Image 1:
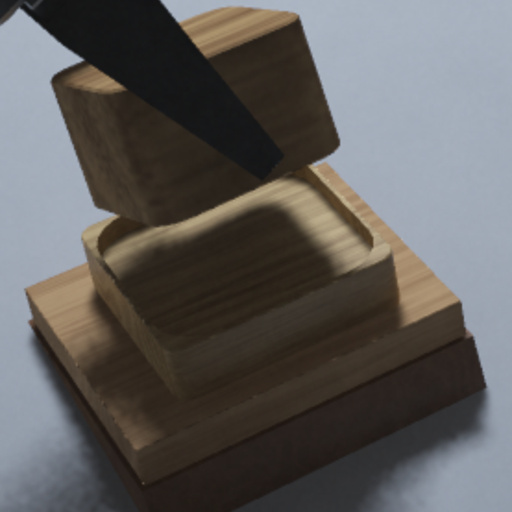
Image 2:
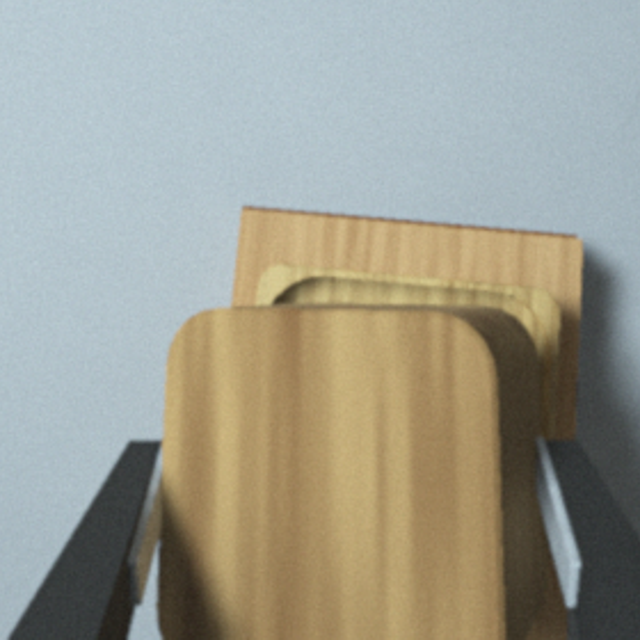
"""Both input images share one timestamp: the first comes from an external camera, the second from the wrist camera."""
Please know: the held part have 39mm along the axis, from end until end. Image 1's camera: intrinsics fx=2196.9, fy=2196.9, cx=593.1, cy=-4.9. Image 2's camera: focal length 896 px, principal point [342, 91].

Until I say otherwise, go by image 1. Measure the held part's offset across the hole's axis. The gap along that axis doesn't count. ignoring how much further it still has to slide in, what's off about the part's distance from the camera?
it's too far
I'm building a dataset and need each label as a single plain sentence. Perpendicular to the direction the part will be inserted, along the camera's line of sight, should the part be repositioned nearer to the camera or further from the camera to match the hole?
It should be repositioned nearer to the camera.
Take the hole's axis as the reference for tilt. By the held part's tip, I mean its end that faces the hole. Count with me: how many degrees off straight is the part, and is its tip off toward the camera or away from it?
20 degrees, toward the camera.
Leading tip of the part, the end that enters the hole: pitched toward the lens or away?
Toward the lens
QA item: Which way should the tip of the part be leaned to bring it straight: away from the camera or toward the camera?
The tip should be leaned 20° away from the camera.
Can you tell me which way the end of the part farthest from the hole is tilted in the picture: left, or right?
Left
